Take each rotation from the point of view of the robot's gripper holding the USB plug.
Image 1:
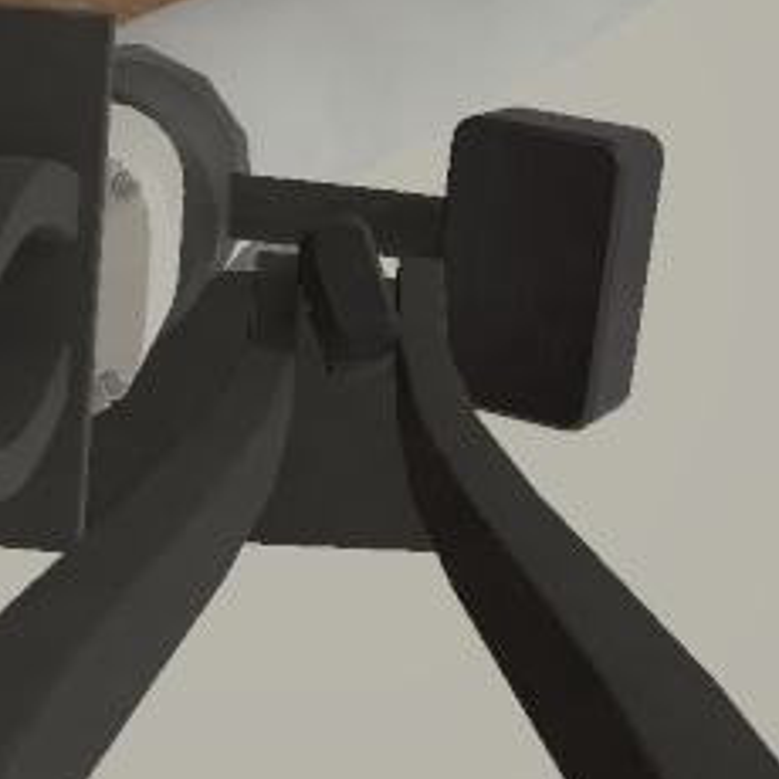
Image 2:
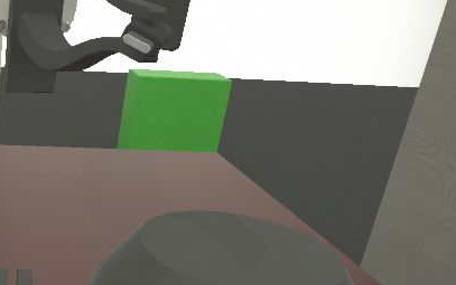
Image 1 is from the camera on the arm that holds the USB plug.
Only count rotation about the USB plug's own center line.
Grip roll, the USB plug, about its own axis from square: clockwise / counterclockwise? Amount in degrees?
20° counterclockwise

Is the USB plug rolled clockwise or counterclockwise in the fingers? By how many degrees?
20° counterclockwise
